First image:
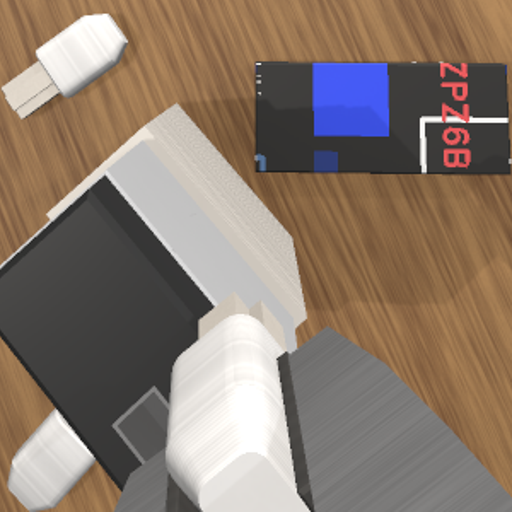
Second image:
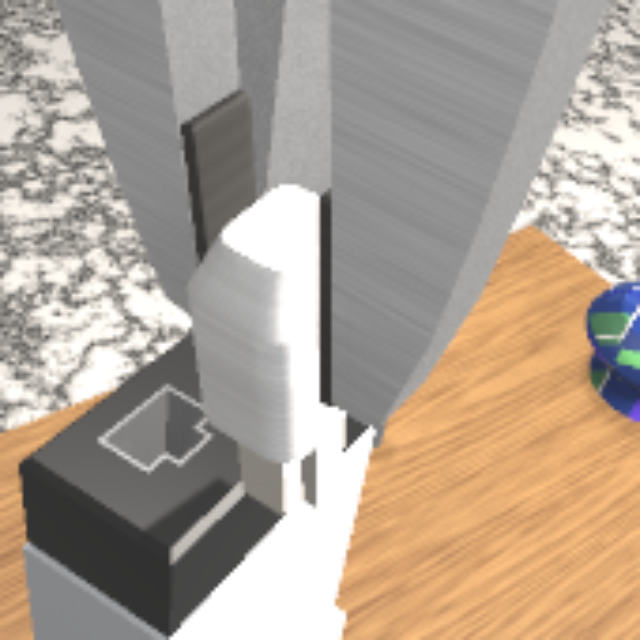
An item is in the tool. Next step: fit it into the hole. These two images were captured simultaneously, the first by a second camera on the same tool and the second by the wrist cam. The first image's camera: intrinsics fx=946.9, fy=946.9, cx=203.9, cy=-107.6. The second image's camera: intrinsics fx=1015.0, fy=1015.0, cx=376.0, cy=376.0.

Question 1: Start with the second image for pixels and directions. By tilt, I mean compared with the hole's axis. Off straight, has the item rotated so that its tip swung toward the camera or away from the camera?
Away from the camera

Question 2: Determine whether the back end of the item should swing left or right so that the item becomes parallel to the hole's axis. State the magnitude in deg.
7° right

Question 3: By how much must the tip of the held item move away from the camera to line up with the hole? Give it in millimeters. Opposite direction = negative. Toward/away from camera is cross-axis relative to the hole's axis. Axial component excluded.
7.5

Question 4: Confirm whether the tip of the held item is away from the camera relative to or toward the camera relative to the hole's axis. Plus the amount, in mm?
7.5 mm toward
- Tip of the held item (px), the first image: (241, 336)
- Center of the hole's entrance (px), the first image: (162, 442)
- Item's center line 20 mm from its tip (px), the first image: (247, 409)
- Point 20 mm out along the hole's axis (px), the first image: (147, 509)
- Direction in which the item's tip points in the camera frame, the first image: [0.00, 0.02, 1.00]
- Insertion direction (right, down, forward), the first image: [0.05, 0.16, 0.99]
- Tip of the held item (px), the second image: (293, 474)
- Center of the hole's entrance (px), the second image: (158, 427)
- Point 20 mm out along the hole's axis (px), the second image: (160, 306)
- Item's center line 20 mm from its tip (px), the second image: (289, 365)
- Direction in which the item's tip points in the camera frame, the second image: [-0.04, 0.66, 0.75]
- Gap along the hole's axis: 1.4 mm
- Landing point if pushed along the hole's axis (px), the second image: (292, 481)
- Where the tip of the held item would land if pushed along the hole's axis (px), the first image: (242, 333)
